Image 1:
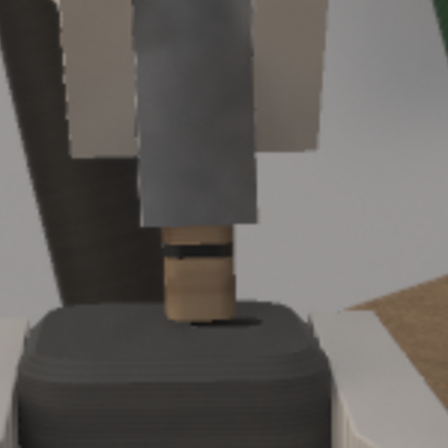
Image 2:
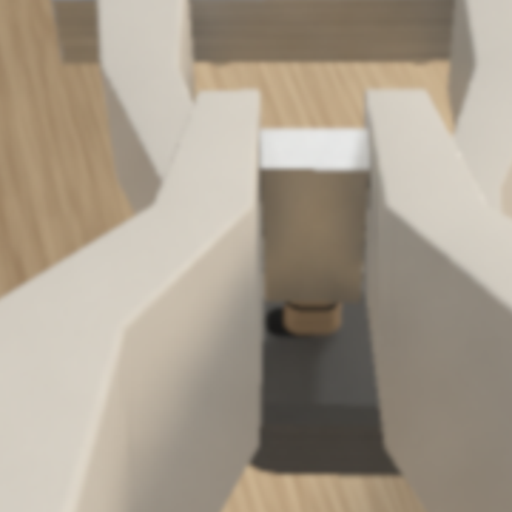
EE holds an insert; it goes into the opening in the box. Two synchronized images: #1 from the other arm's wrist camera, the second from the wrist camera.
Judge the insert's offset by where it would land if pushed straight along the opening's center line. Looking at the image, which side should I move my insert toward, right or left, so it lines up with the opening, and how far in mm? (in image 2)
Left, 2 mm

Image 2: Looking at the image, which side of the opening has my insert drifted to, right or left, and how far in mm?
Right, 2 mm
